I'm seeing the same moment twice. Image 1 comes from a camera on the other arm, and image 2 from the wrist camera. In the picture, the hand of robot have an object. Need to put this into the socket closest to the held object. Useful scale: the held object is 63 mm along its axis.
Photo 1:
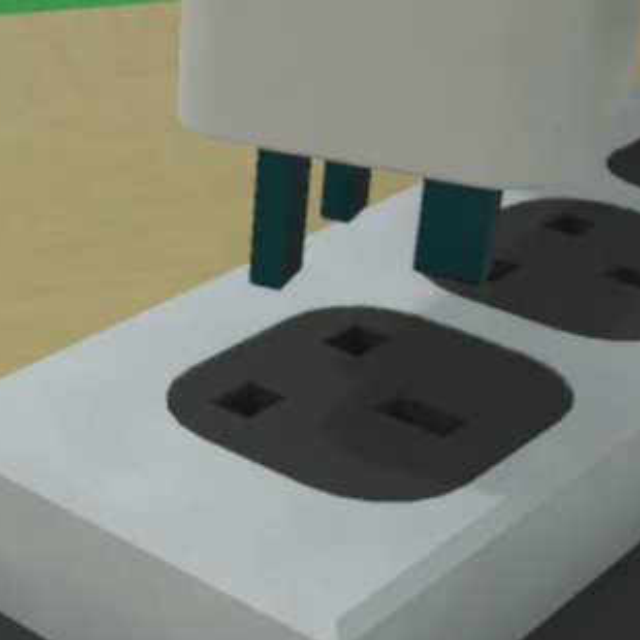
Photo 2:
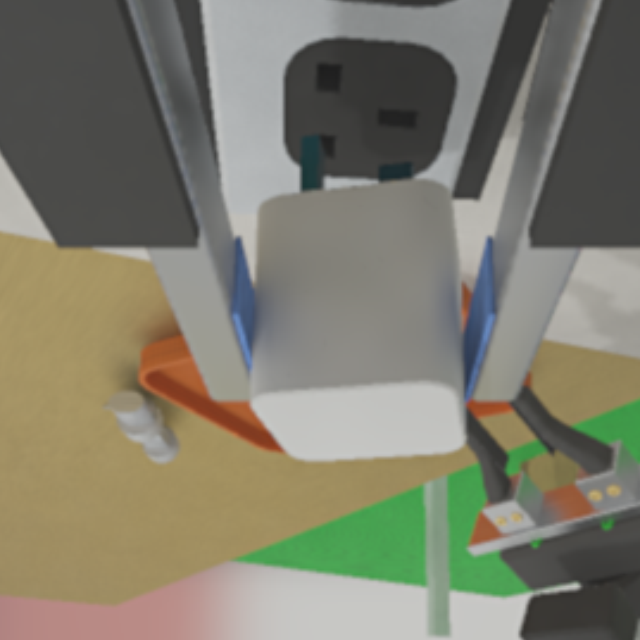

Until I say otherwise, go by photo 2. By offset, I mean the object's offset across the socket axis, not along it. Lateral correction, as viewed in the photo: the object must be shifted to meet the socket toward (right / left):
Right
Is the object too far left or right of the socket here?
left
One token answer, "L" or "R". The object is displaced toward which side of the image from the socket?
L
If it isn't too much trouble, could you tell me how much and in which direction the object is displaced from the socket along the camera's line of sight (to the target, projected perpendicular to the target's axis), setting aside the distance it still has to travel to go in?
1.9 mm toward the camera
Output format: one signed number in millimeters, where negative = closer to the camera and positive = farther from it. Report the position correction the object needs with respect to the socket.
1.9
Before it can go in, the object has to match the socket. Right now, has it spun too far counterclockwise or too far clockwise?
counterclockwise
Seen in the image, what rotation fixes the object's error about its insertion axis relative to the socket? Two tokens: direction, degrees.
clockwise 16
